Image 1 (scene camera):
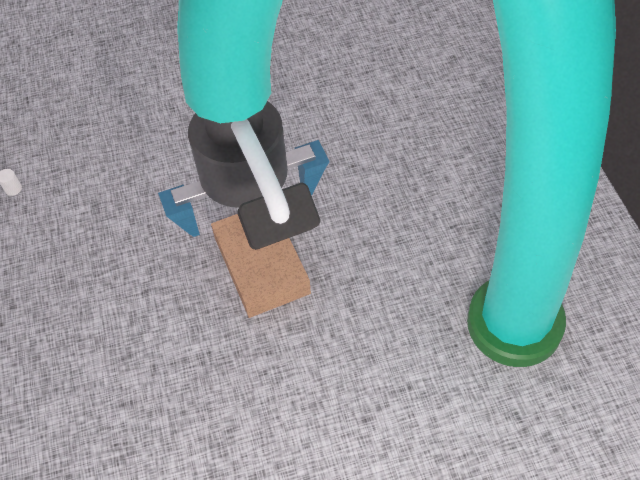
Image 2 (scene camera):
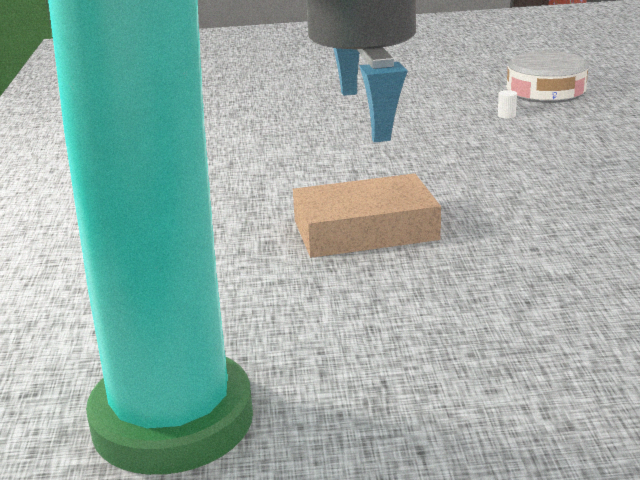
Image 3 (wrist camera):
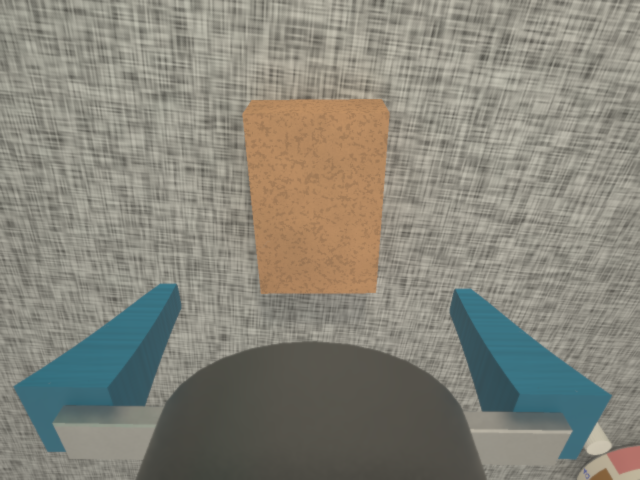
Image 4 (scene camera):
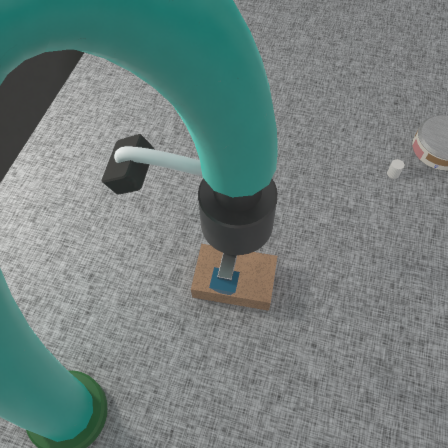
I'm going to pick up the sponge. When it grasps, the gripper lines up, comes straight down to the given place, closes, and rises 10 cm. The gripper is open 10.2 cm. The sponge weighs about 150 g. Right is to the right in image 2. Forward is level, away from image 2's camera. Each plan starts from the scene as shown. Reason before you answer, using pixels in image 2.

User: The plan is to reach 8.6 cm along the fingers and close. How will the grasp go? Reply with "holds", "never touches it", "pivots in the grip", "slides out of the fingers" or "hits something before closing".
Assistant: Open fingertips: (353, 194) and (382, 250)
Their height above the table: 0.8 cm
Way in: clear.
The fingers overlap it by 2.0 cm from their tips.
Width at the pads: 6.5 cm
Once gripped, the pads press on it head-on.
Weight: about 150 g
Center of mass: (365, 213), 0.1 cm horizontally from the middle of where it's gripped
The pads can hold that.
Answer: holds

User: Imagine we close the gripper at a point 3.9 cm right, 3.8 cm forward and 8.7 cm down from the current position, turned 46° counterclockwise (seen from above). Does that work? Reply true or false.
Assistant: Open fingertips: (359, 187) and (469, 212)
Their height above the table: 0.7 cm
Way in: clear.
The fingers overlap it by 2.1 cm from their tips.
They meet a corner or a slope.
That's too steep for friction to hold.
Answer: false

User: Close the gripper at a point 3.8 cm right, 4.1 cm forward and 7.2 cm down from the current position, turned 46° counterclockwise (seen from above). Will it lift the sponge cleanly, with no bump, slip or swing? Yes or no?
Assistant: Open fingertips: (357, 170) and (467, 194)
Their height above the table: 2.1 cm
Way in: clear.
The fingers overlap it by 0.7 cm from their tips.
They only catch its edge, so the first finger pushes it aside.
Answer: No

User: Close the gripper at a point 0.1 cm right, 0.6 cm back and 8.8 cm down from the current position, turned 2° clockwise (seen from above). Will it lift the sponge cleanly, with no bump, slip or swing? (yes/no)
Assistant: Open fingertips: (356, 199) and (381, 256)
Their height above the table: 0.6 cm
Way in: clear.
The fingers overlap it by 2.2 cm from their tips.
Width at the pads: 6.6 cm
Once gripped, the pads press on it head-on.
Weight: about 150 g
Center of mass: (365, 213), 0.1 cm horizontally from the middle of where it's gripped
The pads can hold that.
Answer: yes

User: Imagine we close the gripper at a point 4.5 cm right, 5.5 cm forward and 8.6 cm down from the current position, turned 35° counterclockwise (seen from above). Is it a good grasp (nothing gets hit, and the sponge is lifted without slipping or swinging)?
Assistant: Open fingertips: (371, 174) and (466, 205)
Their height above the table: 0.8 cm
Way in: clear.
Between the pads: nothing. They close 0.6 cm to the side of it.
Answer: No.

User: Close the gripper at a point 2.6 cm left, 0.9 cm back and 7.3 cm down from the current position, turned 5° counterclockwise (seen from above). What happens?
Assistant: Open fingertips: (316, 187) and (351, 241)
Their height above the table: 2.0 cm
Way in: clear.
The fingers overlap it by 0.8 cm from their tips.
Width at the pads: 6.5 cm
Once gripped, the pads press on it head-on.
Weight: about 150 g
Center of mass: (365, 213), 2.7 cm horizontally from the middle of where it's gripped
The pads can hold that.
Answer: It's held firmly, and lifts cleanly.
